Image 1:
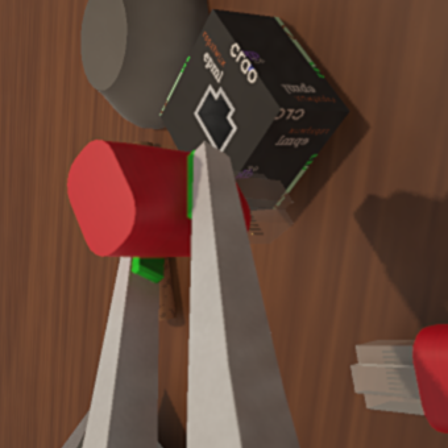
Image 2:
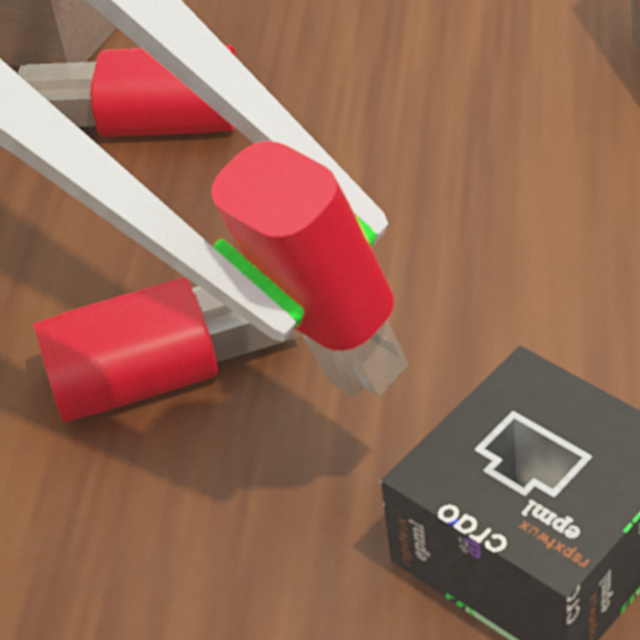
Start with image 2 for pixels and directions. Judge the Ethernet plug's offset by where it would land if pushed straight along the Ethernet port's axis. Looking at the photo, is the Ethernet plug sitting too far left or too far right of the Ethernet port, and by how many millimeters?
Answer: Too far left, 22.8 mm
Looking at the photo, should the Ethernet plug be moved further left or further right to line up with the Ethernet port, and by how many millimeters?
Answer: Further right, 22.8 mm
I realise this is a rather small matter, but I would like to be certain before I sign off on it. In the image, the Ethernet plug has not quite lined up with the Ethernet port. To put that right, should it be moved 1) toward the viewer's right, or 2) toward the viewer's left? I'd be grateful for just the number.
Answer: 1
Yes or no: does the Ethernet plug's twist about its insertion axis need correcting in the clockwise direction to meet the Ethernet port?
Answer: No
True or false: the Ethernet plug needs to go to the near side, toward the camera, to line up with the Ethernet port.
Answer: True
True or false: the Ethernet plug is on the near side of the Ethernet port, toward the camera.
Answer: False
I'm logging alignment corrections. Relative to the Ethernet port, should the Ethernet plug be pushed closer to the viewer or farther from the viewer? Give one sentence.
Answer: It should be pushed closer to the viewer.
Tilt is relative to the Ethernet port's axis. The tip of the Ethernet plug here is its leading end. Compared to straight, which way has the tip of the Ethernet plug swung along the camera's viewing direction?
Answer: Away from the camera
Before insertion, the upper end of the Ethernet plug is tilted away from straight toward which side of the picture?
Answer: Left
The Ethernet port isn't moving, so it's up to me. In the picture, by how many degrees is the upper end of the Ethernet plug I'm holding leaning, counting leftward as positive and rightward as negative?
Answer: 12.0°
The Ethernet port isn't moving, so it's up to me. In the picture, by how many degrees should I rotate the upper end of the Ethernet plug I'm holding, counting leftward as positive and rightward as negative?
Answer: -12.0°
